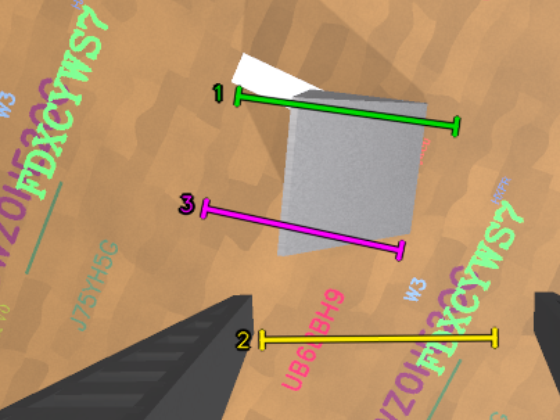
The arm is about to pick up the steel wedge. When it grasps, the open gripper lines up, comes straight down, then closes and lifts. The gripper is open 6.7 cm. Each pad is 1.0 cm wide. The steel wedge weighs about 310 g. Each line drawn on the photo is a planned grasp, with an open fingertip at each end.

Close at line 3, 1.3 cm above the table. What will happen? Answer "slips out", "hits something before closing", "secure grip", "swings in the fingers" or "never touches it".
swings in the fingers
